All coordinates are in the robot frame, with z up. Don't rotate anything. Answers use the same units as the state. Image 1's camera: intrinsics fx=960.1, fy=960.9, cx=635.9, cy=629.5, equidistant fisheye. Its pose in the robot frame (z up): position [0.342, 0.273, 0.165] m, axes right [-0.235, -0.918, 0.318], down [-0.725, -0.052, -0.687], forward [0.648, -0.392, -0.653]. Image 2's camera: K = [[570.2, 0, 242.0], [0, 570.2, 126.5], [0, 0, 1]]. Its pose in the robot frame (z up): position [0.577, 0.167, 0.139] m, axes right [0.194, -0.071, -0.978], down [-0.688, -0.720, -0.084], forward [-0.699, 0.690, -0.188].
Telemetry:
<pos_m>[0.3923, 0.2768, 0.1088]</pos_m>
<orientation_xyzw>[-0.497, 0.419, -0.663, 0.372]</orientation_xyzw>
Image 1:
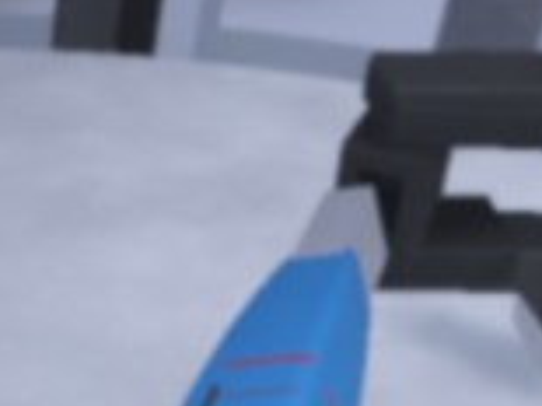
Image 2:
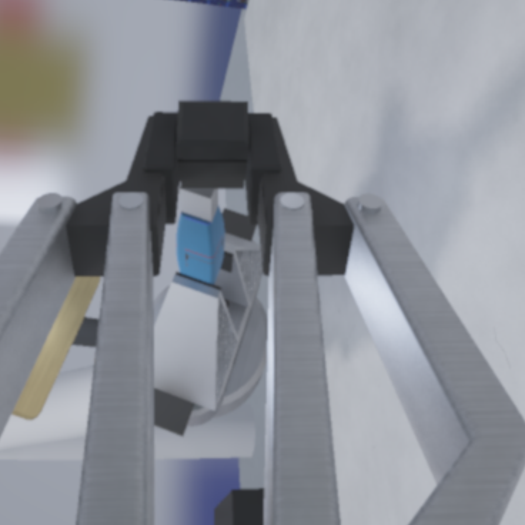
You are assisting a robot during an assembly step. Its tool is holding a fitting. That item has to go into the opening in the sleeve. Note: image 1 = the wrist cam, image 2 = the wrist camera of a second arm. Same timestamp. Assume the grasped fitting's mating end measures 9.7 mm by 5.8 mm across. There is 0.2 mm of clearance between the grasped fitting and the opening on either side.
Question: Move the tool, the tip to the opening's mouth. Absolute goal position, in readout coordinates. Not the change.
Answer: [0.4035, 0.2740, 0.1067]
